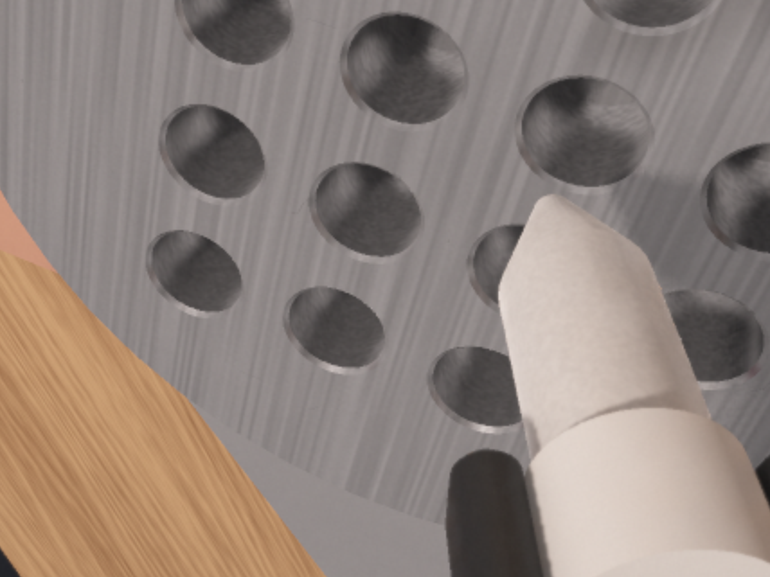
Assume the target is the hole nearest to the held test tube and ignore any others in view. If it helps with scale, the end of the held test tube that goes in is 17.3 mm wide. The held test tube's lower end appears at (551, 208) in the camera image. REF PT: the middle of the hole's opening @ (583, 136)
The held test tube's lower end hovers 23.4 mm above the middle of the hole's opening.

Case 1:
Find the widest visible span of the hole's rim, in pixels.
130 px
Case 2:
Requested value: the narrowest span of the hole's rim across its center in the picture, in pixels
108 px
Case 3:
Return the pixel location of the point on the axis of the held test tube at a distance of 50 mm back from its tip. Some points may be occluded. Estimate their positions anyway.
(652, 552)
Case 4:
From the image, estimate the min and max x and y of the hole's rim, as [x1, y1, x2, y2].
[520, 80, 648, 189]
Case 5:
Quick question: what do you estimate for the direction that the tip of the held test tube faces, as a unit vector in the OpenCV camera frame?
[0.00, -0.55, 0.84]
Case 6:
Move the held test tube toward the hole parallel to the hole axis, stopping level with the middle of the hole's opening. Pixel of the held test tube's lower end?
(582, 116)
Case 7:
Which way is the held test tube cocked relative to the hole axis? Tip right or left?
Left
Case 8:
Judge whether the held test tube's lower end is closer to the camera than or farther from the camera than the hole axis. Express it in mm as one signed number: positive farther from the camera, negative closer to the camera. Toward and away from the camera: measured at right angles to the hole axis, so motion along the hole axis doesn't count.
-3
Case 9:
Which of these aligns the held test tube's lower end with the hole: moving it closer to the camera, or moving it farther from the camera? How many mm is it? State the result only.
Farther, 3 mm
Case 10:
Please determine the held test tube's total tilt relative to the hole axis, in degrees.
20 degrees
